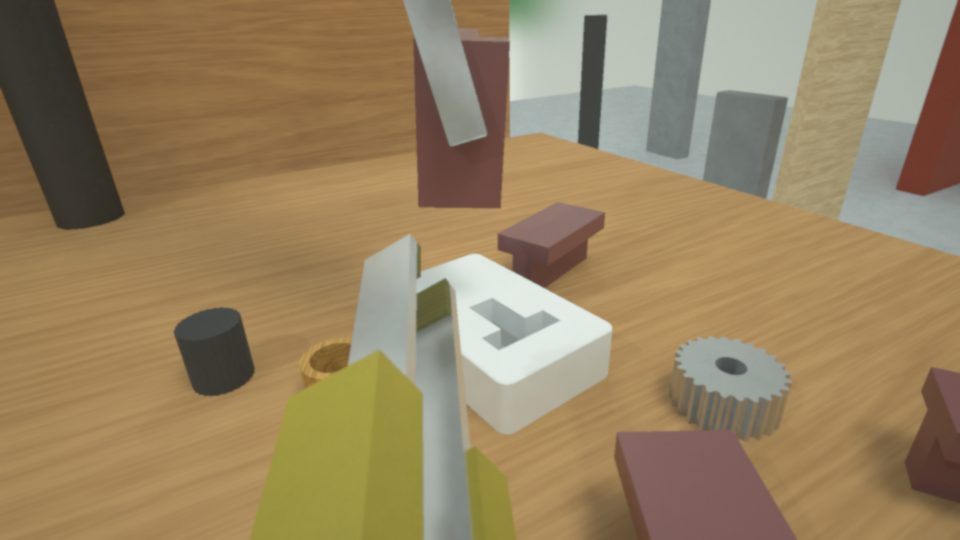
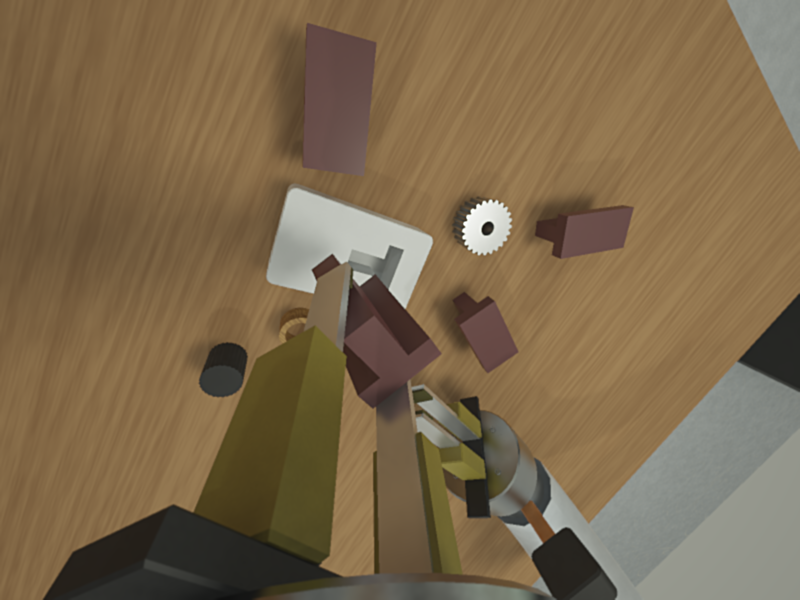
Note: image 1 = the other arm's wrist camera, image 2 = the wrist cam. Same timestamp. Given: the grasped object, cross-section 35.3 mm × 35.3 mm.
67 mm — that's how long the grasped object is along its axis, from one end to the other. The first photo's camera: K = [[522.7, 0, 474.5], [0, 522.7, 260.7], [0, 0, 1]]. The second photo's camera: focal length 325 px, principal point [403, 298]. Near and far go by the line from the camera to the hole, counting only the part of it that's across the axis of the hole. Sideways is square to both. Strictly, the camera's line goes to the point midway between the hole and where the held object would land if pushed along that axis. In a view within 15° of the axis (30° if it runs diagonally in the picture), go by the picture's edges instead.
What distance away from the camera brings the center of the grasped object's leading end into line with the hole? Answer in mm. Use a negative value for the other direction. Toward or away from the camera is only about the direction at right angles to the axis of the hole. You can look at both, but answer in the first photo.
-24

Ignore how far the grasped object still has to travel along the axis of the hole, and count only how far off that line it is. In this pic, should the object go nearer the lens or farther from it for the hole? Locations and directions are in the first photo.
Nearer

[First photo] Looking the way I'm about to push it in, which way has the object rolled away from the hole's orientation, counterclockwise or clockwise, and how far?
Clockwise, 35°.

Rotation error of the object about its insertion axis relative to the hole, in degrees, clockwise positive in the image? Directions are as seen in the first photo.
+35

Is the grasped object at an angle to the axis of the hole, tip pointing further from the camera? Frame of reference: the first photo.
yes

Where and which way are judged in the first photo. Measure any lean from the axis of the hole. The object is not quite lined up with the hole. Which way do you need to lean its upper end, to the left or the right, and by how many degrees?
To the left, 4°

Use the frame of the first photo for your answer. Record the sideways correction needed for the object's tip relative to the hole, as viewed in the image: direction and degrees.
Right, 4°
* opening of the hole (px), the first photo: [504, 317]
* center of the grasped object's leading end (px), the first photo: [459, 191]
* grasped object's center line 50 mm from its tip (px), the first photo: [461, 78]
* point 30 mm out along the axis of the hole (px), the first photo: [503, 259]
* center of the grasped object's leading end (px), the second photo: [342, 285]
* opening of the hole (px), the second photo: [372, 265]
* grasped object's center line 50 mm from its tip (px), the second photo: [371, 333]
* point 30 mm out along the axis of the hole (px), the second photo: [383, 281]
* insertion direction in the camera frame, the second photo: [-0.30, -0.41, 0.86]
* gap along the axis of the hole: 54 mm
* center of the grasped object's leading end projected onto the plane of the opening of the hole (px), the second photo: [331, 255]
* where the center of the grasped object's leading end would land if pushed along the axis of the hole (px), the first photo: [464, 293]
